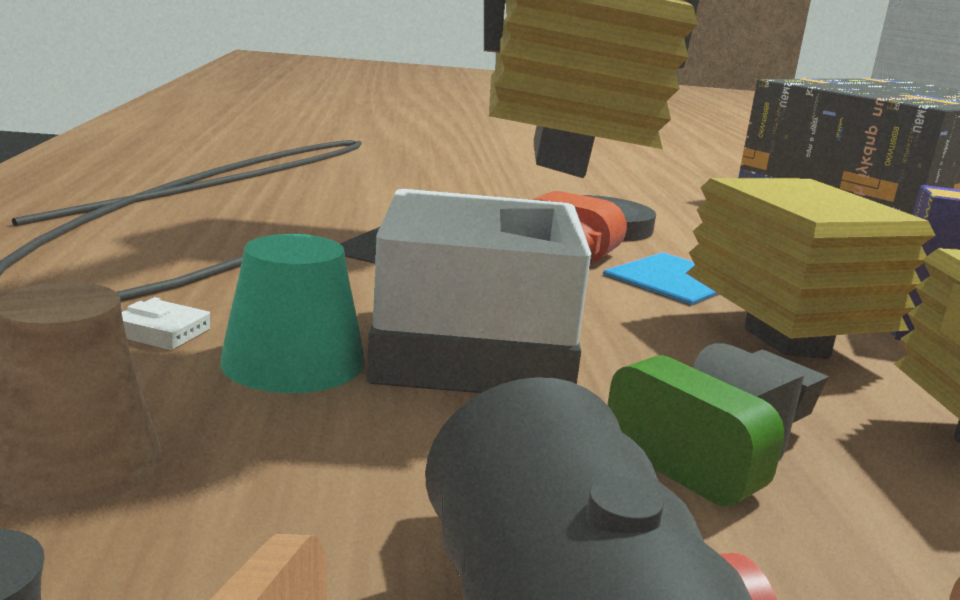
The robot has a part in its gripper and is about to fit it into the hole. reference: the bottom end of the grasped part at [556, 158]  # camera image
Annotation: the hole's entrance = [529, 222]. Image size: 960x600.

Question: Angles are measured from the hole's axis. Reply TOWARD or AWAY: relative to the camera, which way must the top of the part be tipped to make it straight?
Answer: AWAY
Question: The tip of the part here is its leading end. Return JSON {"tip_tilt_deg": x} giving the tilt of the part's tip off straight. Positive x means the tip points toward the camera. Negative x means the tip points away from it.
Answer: {"tip_tilt_deg": -3.5}
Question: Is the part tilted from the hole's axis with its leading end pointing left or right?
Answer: left
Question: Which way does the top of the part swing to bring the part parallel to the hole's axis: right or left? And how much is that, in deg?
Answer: 5.9 deg left
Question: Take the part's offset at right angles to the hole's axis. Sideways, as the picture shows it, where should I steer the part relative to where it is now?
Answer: Further left
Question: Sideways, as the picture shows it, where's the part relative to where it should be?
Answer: Too far right
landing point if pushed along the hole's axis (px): [549, 216]
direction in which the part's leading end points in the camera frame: [-0.18, 0.89, 0.41]
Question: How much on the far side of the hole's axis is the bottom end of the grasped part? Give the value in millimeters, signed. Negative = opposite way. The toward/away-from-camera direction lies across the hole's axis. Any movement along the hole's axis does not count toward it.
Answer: +8.6
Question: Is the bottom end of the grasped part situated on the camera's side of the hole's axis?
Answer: no
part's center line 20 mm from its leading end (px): [572, 90]
